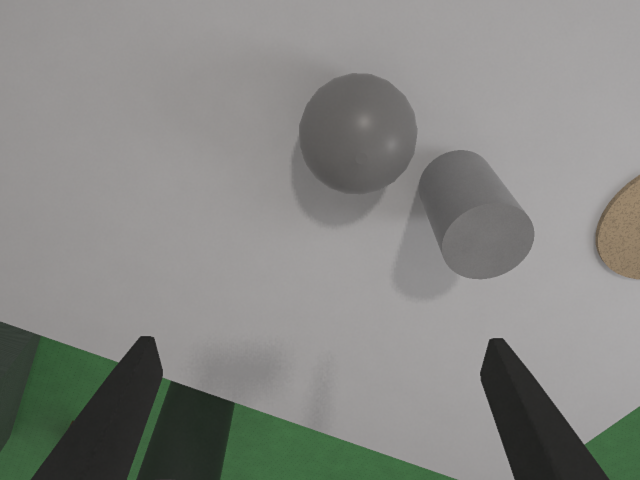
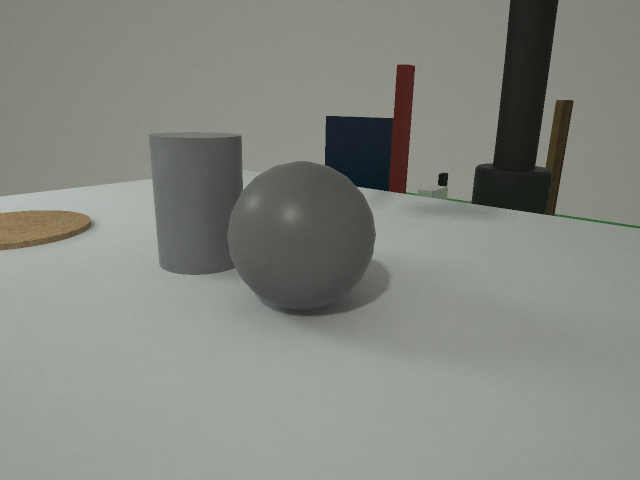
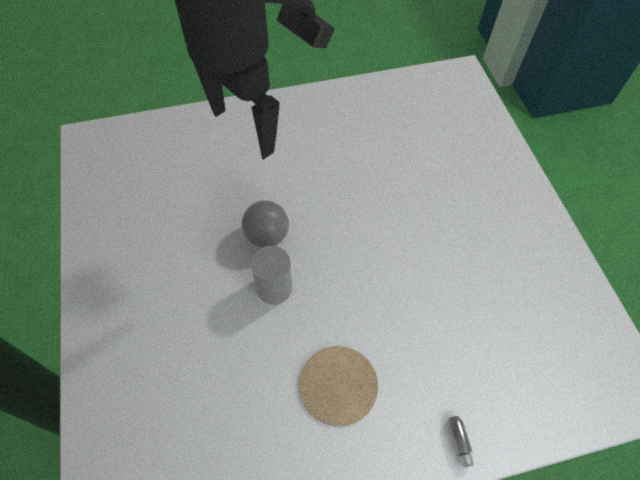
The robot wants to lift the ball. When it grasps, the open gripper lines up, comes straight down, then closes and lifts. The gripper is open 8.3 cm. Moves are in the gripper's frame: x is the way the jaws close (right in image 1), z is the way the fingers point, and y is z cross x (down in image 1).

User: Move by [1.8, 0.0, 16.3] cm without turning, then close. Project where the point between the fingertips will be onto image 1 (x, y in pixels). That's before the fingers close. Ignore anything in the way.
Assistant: [355, 134]

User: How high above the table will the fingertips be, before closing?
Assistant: 3.4 cm

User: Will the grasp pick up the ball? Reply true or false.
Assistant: true

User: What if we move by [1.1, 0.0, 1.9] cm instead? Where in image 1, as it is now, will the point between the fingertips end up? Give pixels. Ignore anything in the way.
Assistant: [359, 306]

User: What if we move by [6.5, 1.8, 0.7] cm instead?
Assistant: [546, 384]

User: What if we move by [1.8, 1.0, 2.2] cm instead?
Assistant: [378, 325]

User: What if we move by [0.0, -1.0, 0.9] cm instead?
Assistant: [321, 300]
